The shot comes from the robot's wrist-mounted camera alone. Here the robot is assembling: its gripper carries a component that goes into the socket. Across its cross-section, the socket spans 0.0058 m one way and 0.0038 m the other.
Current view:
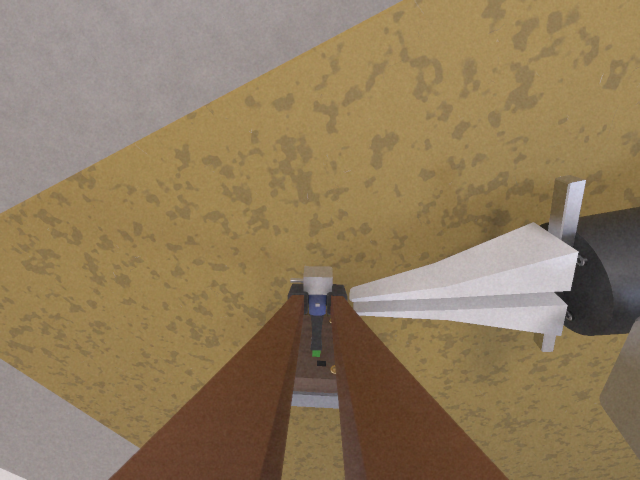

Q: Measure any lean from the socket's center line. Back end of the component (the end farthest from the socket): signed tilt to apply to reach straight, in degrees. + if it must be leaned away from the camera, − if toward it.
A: 4°

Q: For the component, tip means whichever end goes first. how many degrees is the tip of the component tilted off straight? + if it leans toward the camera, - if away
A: -4°

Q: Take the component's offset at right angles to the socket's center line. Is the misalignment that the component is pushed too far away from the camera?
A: Yes

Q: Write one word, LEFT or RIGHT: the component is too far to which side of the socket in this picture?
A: LEFT

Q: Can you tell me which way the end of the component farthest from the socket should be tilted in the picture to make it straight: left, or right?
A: Right
